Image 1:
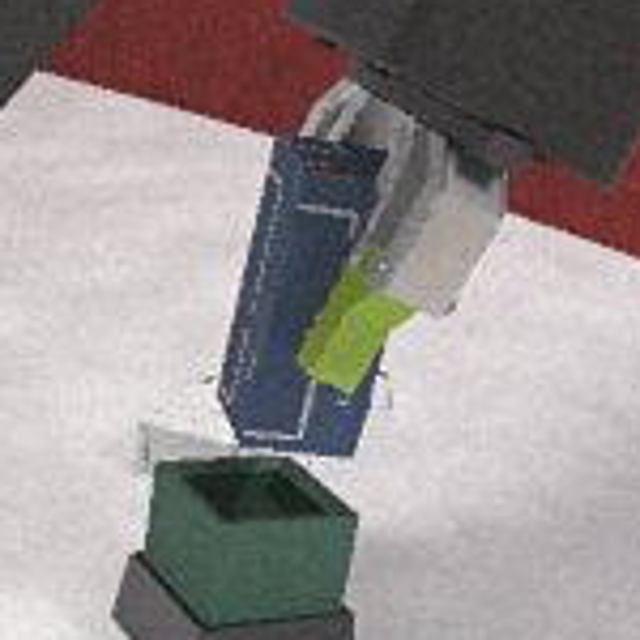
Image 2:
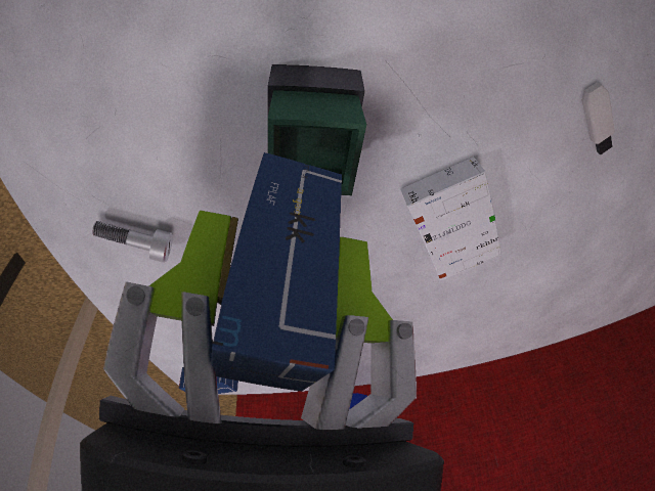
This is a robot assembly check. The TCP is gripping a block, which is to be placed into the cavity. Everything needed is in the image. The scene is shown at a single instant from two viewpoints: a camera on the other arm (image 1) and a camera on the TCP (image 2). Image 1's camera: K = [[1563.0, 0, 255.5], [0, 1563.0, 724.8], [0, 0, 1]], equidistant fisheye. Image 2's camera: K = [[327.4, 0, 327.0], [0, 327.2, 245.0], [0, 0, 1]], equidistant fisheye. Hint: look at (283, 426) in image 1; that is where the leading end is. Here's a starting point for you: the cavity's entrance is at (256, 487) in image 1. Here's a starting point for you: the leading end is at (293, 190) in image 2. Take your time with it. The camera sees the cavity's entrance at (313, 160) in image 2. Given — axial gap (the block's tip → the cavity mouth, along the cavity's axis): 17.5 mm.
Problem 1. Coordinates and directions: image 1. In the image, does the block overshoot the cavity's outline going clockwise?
Yes.

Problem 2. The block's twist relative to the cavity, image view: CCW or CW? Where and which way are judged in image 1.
CW

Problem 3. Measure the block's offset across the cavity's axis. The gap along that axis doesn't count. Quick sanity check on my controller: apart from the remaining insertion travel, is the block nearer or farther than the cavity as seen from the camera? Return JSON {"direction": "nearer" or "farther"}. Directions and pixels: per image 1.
{"direction": "nearer"}

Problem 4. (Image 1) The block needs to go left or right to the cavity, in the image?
Left

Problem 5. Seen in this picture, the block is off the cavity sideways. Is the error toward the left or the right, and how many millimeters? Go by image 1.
Toward the right, 3.7 mm

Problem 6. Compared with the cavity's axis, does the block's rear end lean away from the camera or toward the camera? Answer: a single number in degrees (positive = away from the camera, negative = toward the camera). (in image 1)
-4

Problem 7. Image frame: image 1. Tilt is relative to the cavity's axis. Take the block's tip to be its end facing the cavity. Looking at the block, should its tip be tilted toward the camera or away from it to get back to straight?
toward
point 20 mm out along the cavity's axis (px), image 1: (269, 403)
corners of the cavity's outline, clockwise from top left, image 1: (179, 467), (279, 461), (334, 507), (230, 515)
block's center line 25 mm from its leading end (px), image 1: (310, 320)
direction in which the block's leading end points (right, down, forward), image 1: [-0.21, 0.79, 0.57]
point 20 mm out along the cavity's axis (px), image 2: (314, 196)
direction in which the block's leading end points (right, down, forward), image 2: [0.05, -0.79, 0.61]
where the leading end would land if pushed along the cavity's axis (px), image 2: (294, 159)
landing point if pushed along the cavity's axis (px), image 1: (270, 500)

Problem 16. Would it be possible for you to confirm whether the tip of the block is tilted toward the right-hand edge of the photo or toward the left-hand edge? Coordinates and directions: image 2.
It is tilted toward the right-hand edge.

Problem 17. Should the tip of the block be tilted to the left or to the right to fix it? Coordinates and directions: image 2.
The tip should be tilted to the left.

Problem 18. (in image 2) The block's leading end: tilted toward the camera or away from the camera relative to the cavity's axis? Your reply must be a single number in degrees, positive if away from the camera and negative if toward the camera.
-1
